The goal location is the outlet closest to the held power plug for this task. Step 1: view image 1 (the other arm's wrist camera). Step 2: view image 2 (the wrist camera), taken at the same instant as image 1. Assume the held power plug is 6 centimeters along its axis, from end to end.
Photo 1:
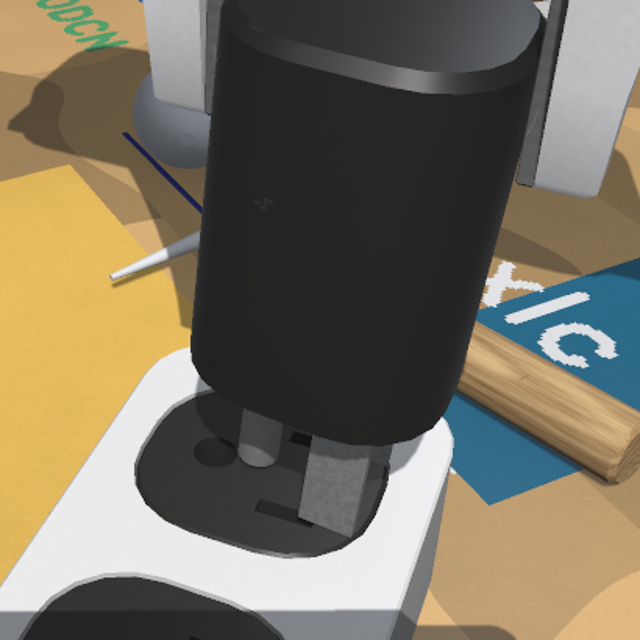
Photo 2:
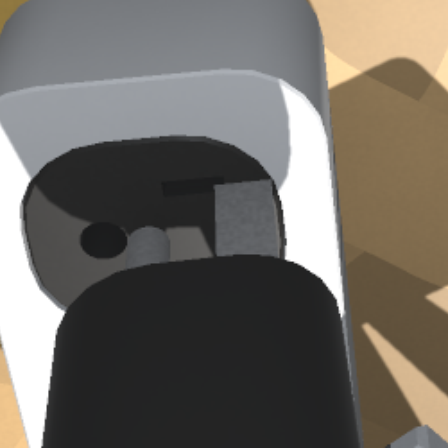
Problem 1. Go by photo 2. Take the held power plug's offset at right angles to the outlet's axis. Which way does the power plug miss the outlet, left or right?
right
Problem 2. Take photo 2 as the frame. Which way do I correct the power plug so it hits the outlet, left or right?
left
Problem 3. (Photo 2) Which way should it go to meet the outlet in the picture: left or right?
Left
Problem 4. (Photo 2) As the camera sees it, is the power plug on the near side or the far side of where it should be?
the near side
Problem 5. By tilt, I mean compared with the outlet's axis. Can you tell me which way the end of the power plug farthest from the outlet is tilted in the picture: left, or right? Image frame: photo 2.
Right
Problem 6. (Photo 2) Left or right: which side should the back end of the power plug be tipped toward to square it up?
Left
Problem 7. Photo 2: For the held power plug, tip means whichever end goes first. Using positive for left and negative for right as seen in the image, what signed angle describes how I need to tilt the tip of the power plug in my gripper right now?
-4°
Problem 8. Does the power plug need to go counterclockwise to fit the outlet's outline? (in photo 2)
Yes
